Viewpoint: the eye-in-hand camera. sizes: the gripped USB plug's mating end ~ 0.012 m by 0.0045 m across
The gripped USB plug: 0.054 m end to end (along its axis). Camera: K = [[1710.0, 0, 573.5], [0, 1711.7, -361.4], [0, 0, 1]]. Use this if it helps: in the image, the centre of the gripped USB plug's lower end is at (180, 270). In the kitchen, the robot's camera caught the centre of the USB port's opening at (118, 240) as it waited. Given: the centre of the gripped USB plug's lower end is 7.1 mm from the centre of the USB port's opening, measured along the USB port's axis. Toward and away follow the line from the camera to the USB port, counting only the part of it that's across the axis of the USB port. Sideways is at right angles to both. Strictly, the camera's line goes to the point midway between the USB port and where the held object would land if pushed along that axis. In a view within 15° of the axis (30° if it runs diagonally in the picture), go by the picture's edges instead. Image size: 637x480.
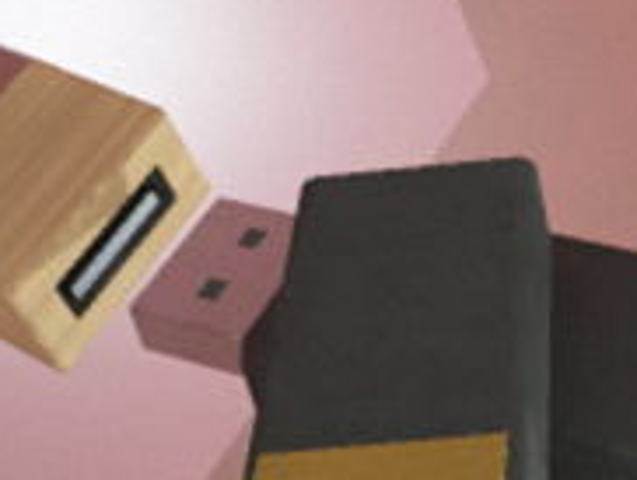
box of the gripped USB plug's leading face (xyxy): [125, 194, 231, 350]
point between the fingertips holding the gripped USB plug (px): (448, 307)
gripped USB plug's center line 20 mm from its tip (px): (398, 325)
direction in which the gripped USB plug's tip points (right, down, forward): [-0.90, -0.04, 0.44]
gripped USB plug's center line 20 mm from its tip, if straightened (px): (377, 363)
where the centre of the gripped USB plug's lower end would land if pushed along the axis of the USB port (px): (118, 240)
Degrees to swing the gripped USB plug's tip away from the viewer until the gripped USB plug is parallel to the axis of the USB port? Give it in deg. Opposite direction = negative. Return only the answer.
+3
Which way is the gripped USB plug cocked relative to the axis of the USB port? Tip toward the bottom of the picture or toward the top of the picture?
down
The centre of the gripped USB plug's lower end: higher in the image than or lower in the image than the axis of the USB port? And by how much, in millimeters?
0 mm
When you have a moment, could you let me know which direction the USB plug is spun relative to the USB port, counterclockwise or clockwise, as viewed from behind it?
Clockwise
